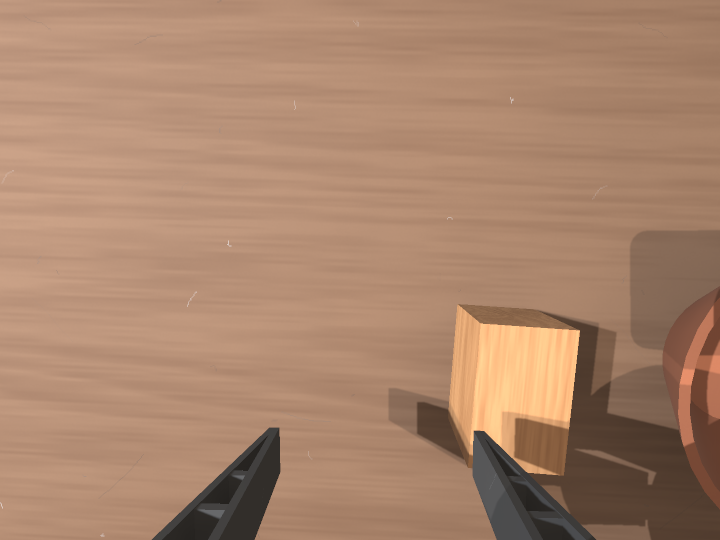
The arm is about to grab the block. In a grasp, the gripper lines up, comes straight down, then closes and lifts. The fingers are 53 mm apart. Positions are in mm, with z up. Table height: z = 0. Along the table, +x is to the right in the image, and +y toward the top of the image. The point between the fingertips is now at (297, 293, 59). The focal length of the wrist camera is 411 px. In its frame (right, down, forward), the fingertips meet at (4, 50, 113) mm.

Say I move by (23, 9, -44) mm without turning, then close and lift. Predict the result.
A finger hits the block on the way in.

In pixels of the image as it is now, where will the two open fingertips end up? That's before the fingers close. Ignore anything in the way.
(366, 367) and (508, 368)

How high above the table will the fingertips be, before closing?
15 mm
